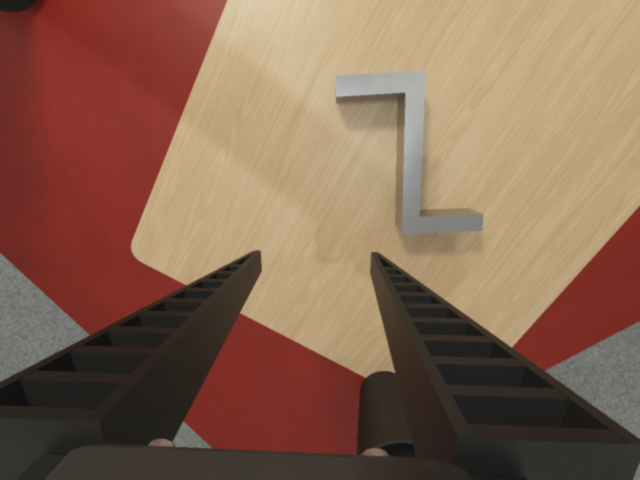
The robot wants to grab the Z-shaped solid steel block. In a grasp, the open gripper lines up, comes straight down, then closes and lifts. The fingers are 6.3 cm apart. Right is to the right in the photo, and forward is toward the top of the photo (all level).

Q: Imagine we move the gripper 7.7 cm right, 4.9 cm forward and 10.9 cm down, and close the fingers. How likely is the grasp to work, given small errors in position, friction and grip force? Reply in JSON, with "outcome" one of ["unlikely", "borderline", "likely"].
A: {"outcome": "borderline"}

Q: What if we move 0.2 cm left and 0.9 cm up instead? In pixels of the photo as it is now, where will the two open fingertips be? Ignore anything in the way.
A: (253, 266) and (368, 268)

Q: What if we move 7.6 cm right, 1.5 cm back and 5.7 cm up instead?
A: (416, 346) and (578, 351)
